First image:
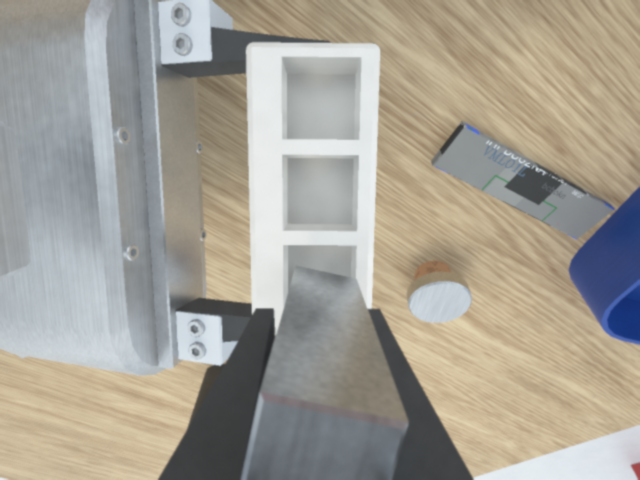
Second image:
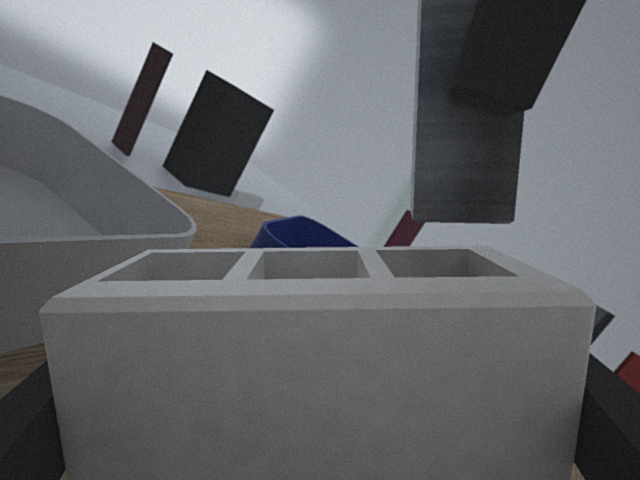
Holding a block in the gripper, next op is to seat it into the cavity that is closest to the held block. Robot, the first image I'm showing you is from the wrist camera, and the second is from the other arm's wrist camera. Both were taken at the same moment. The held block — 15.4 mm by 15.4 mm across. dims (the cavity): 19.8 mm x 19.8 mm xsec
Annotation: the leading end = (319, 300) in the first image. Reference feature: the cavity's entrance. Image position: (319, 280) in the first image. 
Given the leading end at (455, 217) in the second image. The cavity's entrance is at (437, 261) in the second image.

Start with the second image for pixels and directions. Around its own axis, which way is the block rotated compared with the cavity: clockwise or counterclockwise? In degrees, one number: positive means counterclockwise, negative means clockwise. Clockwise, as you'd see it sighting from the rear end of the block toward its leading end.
-12.2
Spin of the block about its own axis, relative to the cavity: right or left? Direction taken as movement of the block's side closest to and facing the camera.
left
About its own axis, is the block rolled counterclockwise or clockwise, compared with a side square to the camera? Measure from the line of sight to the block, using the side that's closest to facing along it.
counterclockwise
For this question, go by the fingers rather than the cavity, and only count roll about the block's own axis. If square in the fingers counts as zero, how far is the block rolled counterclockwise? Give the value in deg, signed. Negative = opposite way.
-12.2
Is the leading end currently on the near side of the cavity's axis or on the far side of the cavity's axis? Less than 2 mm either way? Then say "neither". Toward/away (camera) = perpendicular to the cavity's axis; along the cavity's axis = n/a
neither
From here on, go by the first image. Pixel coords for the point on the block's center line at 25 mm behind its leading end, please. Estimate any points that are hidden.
(319, 344)
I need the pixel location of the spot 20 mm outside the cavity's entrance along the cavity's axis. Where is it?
(319, 305)
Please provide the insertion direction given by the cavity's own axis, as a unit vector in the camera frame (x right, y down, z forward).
[0.00, -0.16, 0.99]
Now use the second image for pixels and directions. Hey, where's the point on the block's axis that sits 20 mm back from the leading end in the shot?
(462, 100)
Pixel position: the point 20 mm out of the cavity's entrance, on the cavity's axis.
(443, 150)
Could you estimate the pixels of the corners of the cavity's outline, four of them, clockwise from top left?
(375, 250), (469, 249), (519, 276), (394, 277)
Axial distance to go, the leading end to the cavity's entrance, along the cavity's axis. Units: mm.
8 mm
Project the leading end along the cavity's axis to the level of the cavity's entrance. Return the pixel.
(452, 261)
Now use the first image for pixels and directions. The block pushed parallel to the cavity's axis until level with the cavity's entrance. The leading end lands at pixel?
(319, 290)
